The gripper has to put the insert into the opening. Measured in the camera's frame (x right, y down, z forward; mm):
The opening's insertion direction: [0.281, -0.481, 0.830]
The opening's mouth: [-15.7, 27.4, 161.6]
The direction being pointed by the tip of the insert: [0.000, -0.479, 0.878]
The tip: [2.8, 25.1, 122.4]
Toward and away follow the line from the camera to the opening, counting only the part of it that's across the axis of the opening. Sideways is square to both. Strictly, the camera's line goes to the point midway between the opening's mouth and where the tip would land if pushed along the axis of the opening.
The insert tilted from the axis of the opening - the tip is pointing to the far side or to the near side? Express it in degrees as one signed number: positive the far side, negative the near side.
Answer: +8
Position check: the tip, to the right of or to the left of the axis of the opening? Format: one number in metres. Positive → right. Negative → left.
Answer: +0.017
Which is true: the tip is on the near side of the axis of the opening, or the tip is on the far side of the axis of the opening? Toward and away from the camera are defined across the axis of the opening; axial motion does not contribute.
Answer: near side
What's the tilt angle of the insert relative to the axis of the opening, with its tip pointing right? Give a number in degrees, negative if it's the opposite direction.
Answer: -15
